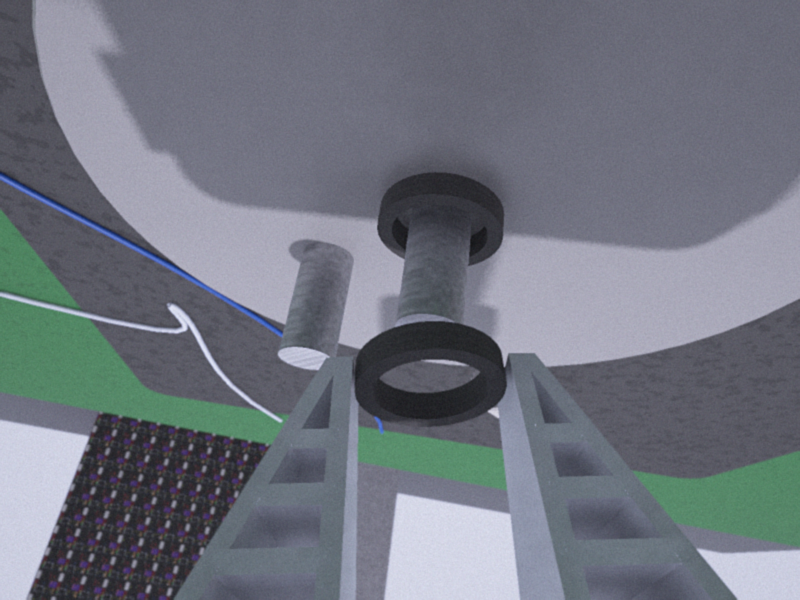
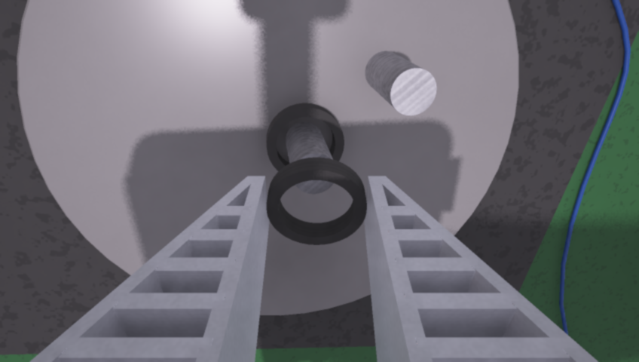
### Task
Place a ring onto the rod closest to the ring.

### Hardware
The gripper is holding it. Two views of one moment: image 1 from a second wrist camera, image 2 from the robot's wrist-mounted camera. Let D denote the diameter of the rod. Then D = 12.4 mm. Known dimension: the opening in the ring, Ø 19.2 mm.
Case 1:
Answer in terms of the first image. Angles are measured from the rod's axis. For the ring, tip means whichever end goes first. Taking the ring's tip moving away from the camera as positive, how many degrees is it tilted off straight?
11°

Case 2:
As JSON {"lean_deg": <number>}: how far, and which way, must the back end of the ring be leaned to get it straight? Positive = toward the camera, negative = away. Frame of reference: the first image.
{"lean_deg": -11}

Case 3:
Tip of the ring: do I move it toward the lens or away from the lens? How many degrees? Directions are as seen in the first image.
Toward the lens, 11°

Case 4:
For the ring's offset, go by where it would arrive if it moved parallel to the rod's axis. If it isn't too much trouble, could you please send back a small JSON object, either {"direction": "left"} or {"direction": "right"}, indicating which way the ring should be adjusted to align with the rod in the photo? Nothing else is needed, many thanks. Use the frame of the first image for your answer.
{"direction": "left"}

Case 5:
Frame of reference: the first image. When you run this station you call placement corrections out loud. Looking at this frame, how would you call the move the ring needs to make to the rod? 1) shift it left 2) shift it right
1

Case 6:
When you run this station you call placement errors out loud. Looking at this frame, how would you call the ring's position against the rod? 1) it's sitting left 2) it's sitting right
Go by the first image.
2

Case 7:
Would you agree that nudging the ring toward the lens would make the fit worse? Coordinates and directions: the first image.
Yes

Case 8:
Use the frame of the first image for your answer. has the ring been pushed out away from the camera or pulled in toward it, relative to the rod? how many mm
pulled in toward the camera, 2.6 mm

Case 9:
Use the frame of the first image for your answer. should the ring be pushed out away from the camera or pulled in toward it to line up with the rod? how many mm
pushed out away from the camera, 2.6 mm

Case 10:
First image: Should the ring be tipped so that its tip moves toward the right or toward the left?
Its tip should move toward the right.

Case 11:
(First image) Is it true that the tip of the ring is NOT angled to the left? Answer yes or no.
no

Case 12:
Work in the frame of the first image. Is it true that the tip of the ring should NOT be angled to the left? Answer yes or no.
yes
